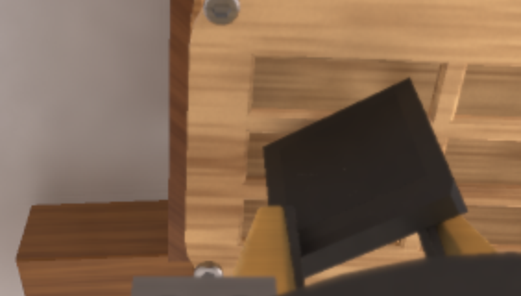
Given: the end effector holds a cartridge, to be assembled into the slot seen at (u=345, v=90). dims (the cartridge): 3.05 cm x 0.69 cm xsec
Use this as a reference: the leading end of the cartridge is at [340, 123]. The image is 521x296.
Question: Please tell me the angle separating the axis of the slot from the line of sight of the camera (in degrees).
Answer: 29°
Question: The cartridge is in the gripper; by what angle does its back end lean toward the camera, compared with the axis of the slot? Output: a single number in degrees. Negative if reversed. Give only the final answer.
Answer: 0
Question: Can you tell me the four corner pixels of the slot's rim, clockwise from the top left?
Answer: [255, 59], [443, 65], [430, 119], [251, 113]
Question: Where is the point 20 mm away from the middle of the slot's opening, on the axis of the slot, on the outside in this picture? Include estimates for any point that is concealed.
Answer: [361, 145]
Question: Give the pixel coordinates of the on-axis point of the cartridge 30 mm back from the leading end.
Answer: [364, 216]
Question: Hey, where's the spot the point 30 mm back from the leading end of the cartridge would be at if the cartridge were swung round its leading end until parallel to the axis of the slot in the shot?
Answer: [364, 216]
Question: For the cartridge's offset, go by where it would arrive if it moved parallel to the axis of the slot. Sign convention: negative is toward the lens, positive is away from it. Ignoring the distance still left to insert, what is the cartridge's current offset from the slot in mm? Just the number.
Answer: 6.0
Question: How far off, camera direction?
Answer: 6.0 mm too far from the camera.
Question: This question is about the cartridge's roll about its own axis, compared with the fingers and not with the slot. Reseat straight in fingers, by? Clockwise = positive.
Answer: +30°
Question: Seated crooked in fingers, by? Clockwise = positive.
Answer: -30°
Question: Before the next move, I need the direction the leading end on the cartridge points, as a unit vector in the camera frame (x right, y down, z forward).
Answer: [0.00, -0.61, 0.79]
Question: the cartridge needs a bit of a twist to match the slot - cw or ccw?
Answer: cw
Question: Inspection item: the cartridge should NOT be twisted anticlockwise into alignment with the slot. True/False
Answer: True
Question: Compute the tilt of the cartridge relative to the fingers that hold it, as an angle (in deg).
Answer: 0°
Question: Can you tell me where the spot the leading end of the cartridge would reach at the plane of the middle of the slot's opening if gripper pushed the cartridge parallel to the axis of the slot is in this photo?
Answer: [339, 120]
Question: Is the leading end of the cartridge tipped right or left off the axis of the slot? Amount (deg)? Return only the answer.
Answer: 0°
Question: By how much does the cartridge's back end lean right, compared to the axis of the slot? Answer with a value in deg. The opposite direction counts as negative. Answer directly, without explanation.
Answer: 0
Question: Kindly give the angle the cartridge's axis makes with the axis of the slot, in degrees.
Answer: 0°
